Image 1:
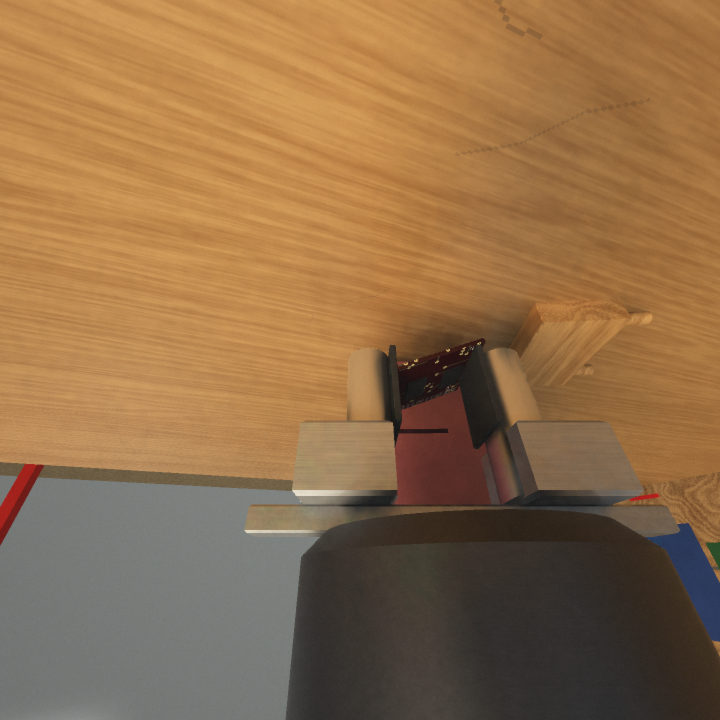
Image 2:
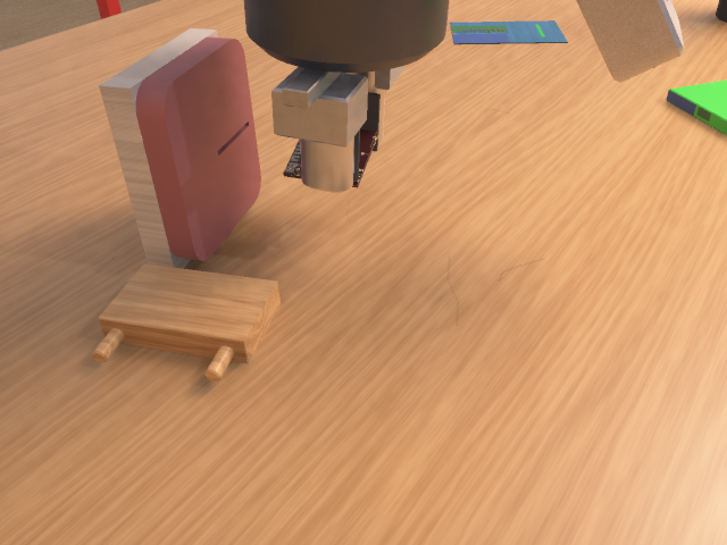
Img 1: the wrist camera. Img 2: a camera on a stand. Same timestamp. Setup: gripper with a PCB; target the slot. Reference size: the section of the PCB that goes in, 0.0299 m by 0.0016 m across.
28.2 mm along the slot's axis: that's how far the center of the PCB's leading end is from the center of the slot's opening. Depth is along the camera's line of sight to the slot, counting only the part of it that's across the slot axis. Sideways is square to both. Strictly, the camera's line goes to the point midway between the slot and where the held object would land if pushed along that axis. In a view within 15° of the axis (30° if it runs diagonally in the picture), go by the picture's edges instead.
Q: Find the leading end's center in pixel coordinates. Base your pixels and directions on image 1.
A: x=422, y=400

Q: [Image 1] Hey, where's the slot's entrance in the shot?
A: x=415, y=431

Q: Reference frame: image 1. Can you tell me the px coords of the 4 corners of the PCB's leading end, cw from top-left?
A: x=386, y=411, x=454, y=387, x=456, y=390, x=388, y=415

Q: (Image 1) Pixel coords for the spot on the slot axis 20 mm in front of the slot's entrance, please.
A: x=421, y=414

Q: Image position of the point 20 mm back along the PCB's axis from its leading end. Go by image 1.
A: x=433, y=374

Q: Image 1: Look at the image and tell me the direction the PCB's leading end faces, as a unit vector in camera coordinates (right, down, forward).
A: [-0.02, 0.55, 0.83]

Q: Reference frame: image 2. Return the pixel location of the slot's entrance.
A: x=234, y=137

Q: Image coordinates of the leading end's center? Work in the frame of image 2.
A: x=295, y=148

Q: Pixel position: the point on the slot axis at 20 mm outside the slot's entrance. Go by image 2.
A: x=276, y=142

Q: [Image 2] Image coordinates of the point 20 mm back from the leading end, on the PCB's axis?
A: x=339, y=154

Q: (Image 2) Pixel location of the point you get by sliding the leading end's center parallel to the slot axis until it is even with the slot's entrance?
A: x=235, y=141

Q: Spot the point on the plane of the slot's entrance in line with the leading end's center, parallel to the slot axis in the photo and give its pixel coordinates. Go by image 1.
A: x=413, y=426

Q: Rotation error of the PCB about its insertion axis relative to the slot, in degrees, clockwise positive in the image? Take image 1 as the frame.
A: -21

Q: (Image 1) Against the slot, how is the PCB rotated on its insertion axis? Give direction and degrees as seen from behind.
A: Anticlockwise 21°

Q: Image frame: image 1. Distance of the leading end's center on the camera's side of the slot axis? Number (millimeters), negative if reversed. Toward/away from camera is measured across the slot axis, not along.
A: -2

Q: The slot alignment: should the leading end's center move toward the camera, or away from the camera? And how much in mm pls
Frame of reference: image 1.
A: toward, 2 mm

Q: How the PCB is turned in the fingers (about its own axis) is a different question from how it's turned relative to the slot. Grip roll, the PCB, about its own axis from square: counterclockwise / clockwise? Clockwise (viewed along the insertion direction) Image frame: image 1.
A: counterclockwise

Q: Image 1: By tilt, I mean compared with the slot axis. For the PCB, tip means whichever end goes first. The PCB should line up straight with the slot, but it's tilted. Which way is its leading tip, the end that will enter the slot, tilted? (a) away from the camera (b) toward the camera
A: b

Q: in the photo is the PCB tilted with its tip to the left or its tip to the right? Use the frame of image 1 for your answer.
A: left

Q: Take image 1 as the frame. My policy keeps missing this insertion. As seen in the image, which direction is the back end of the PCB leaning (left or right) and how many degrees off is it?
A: Right, 2 degrees

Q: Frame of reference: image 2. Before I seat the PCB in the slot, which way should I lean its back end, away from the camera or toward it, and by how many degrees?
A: Away from the camera, by 2 degrees.

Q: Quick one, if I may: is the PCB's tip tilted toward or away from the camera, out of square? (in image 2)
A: Away
